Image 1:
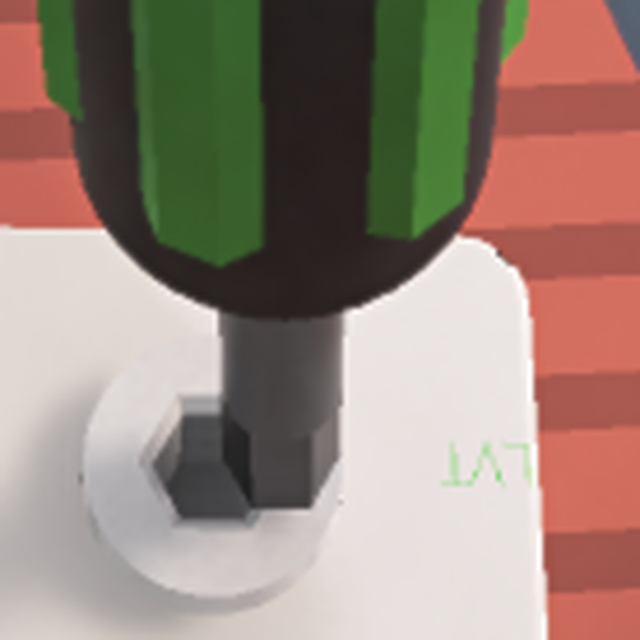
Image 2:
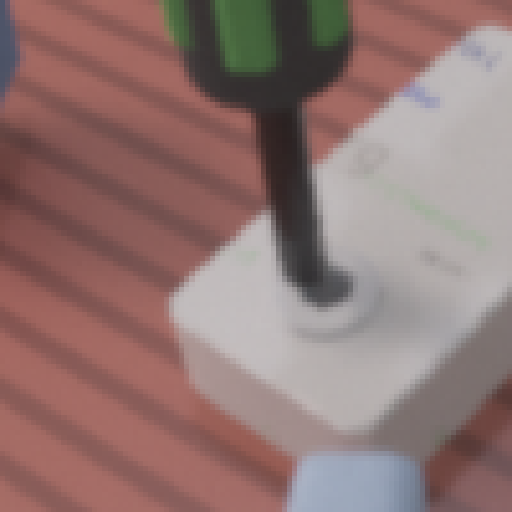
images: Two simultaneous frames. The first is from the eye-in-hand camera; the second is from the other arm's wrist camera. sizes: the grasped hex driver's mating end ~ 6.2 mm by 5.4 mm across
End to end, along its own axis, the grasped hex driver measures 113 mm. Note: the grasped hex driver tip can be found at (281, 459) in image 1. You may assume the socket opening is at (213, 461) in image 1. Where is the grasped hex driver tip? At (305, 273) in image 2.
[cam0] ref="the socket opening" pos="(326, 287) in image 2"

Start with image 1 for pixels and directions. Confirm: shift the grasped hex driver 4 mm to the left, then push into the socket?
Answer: Not yet. Swing the grasped hex driver's upper end 3° to the right, pivoting on its tip. Then make that move, and push it straight in.
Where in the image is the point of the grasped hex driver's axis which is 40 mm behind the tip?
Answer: (282, 100)
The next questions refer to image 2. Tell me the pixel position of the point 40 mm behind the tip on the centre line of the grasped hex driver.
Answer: (267, 42)
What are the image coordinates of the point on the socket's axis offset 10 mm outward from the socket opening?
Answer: (315, 233)
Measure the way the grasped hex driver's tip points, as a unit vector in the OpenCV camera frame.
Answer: [-0.03, 0.63, 0.77]
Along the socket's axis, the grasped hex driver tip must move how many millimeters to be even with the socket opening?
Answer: 0 mm
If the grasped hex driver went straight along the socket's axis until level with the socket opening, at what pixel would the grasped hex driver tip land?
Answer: (305, 274)
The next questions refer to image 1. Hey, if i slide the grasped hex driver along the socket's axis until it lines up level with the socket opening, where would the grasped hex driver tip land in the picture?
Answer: (280, 461)
